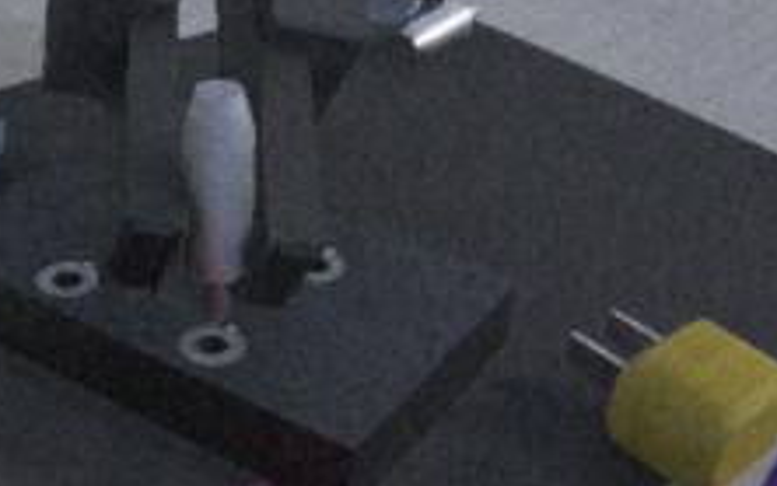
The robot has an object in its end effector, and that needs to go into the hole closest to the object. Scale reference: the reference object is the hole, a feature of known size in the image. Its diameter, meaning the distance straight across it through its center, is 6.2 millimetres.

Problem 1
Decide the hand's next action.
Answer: Move the object 0.5 mm left. Then push it straight in.
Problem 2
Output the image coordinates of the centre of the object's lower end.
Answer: [216, 316]
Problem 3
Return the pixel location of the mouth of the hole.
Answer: [211, 345]
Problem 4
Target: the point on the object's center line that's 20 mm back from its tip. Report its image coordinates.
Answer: [217, 218]
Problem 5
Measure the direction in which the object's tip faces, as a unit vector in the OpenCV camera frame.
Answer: [0.04, 0.87, 0.49]
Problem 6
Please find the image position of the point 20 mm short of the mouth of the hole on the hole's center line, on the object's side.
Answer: [215, 249]
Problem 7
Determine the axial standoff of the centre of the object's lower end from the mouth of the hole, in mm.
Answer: 6.1
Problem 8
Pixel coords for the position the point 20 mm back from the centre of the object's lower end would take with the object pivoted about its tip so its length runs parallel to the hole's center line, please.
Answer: [219, 218]
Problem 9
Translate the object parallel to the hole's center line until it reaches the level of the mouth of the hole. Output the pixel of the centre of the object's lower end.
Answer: [214, 344]
